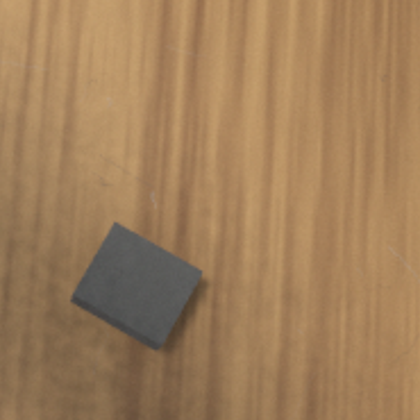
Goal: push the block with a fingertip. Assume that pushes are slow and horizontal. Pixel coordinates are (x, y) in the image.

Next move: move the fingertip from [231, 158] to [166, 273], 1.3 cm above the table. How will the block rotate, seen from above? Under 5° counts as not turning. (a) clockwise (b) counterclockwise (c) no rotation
a

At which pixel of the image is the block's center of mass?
[135, 286]

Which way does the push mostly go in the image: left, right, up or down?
down
